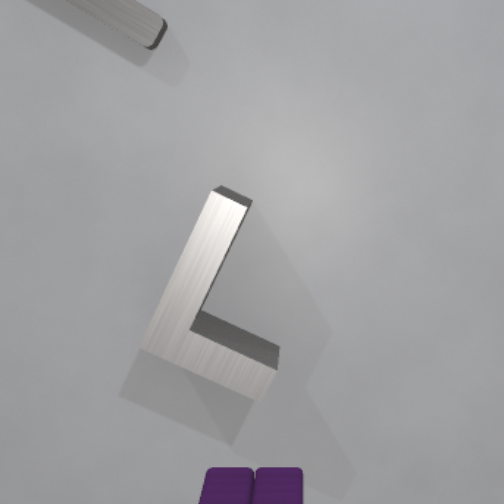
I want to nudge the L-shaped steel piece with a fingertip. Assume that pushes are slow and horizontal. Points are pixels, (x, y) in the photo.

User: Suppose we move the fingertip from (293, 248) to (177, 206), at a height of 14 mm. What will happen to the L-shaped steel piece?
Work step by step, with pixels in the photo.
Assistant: In the photo, it goes mostly left.
The center of mass is at (209, 301).
The push's line passes above the center of mass.
Pushing left, above the center of mass, turns it counterclockwise.
Answer: It slides, and turns counterclockwise by about 40° (seen from above).
